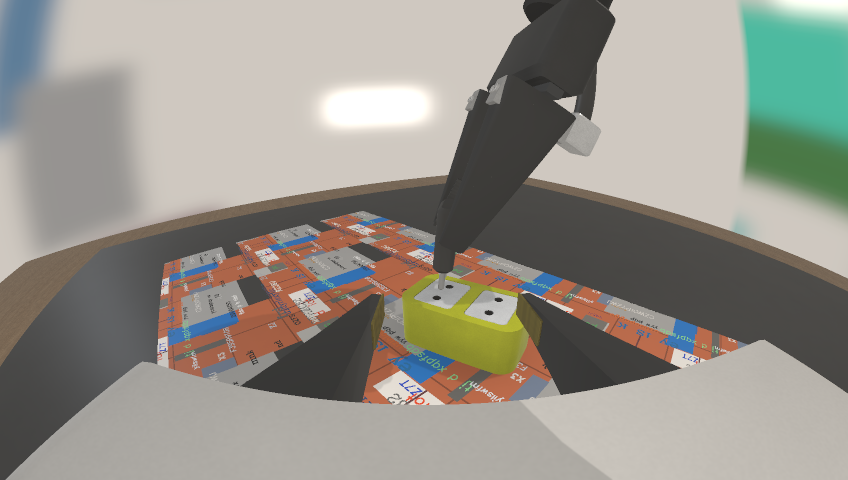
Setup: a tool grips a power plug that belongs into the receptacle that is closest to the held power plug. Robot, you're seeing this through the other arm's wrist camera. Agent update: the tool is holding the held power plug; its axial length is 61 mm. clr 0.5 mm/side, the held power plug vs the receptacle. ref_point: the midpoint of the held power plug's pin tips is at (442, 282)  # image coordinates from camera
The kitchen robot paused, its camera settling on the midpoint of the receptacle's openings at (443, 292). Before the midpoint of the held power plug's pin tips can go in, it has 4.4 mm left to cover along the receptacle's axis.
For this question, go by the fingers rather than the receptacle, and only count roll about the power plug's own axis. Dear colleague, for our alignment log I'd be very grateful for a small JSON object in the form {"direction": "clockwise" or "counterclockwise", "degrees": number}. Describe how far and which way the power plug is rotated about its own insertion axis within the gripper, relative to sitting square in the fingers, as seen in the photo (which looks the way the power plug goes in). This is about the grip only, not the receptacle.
{"direction": "clockwise", "degrees": 12}

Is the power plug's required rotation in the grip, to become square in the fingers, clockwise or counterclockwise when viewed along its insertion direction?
Counterclockwise

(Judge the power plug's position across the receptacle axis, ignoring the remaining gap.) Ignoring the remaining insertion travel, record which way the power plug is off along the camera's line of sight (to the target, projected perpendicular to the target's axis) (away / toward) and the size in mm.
Away, 6.5 mm

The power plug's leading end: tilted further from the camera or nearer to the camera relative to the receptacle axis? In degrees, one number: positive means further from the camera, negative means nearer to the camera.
0

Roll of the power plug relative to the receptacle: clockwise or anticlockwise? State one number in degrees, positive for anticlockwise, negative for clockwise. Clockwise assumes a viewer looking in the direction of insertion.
23

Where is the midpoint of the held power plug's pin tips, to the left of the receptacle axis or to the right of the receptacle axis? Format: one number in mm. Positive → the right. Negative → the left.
-0.9

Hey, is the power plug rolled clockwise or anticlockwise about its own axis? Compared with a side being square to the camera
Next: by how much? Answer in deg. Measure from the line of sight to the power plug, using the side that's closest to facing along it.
3° clockwise

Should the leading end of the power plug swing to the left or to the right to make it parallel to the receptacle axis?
Right

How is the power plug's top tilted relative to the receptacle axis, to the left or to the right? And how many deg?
5° right
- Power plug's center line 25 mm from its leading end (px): (445, 252)
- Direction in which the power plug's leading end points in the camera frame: [-0.07, 0.93, 0.35]
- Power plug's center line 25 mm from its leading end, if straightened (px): (442, 252)
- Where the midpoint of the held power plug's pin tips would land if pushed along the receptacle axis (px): (442, 287)
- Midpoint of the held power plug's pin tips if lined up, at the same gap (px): (443, 286)
